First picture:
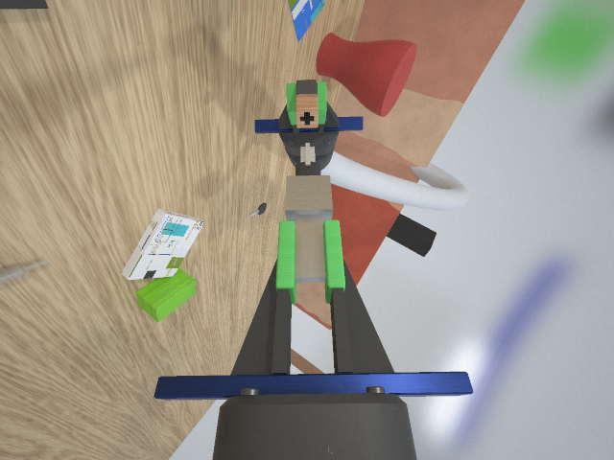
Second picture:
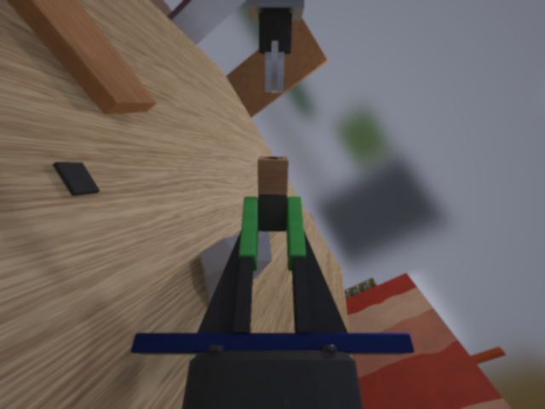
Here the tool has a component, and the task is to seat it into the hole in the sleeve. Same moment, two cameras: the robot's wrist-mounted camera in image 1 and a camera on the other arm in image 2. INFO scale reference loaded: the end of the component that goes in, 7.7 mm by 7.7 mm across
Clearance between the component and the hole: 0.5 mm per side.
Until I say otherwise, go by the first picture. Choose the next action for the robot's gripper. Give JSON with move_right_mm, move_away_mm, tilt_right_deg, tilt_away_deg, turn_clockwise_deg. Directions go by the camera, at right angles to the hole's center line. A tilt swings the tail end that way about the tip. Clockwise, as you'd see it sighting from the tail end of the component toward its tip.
{"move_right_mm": 0.0, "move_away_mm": 0.0, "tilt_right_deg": 0, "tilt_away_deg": 0, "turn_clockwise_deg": 0}
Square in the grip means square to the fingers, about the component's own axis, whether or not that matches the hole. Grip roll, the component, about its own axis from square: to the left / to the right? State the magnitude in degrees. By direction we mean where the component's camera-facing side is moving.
0°
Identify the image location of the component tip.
[307, 148]
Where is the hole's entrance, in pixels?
[307, 118]
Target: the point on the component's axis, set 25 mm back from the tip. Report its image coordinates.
[308, 180]
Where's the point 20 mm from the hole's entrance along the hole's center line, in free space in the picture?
[307, 139]
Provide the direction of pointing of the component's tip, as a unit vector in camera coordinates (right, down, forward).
[-0.01, -0.82, 0.57]
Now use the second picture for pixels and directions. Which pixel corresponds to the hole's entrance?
[273, 157]
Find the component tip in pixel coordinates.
[274, 91]
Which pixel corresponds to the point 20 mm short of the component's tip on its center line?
[275, 37]
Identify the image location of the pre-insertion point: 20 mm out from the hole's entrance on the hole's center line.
[274, 111]
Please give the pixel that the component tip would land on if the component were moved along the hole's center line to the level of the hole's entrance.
[273, 157]
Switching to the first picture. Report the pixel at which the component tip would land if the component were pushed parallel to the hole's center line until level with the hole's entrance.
[307, 118]
